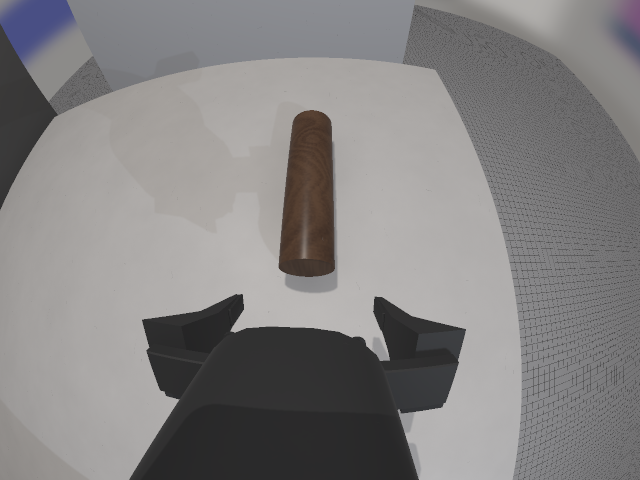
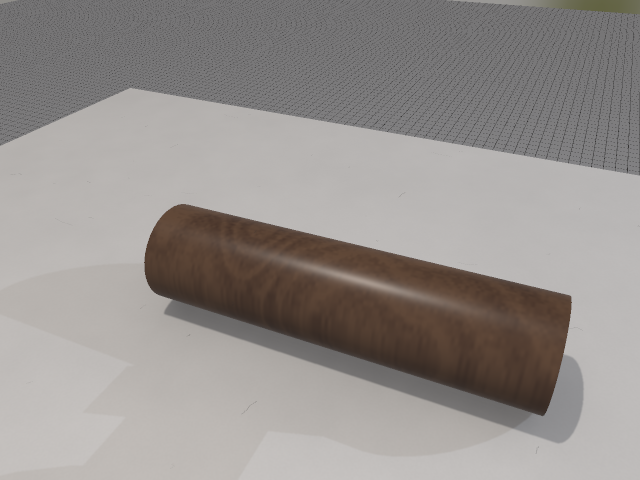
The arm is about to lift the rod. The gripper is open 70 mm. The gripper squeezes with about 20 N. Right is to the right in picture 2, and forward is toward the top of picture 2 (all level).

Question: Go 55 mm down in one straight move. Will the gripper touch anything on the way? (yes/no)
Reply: yes
